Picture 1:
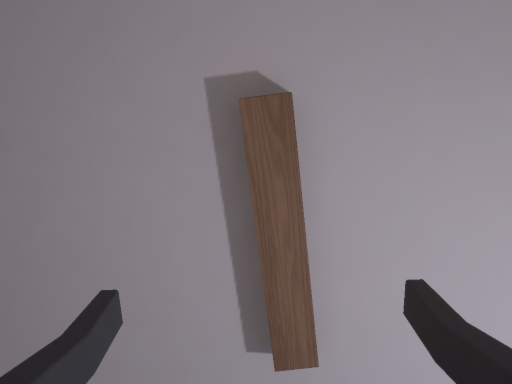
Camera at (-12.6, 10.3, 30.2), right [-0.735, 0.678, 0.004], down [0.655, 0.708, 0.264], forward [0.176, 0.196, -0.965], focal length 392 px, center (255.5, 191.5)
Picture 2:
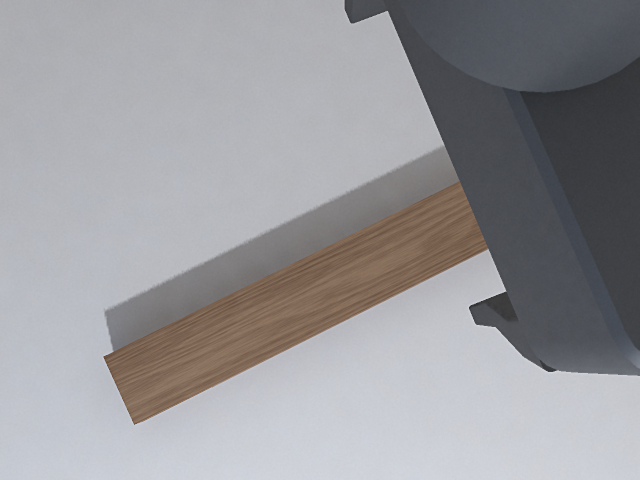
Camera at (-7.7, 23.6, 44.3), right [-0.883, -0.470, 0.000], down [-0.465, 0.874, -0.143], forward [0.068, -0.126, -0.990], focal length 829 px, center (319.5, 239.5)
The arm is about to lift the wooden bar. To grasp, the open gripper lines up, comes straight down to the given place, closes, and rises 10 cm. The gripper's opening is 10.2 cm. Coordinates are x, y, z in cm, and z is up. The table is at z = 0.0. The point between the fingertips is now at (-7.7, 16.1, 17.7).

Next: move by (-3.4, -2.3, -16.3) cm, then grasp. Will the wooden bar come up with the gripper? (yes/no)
yes
